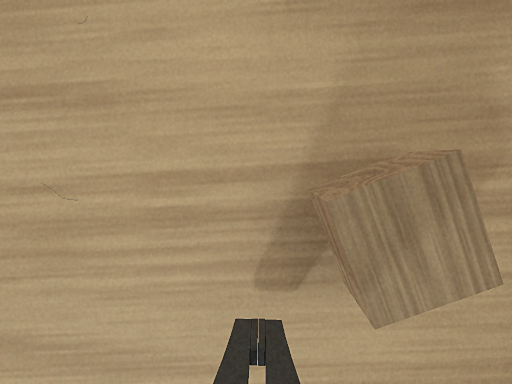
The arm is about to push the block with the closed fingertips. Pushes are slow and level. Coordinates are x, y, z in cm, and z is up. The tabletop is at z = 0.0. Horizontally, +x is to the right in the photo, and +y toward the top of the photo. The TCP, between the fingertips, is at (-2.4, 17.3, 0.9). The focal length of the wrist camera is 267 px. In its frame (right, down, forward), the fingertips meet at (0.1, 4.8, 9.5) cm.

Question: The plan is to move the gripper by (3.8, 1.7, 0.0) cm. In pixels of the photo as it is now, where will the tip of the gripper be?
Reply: (367, 279)

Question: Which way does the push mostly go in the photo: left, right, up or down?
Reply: right

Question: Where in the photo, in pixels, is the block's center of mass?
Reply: (390, 229)

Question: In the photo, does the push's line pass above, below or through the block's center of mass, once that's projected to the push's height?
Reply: Below it

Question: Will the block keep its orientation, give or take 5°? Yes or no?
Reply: No

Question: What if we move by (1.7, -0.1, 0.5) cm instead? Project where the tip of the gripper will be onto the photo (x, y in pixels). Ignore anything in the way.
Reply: (309, 339)
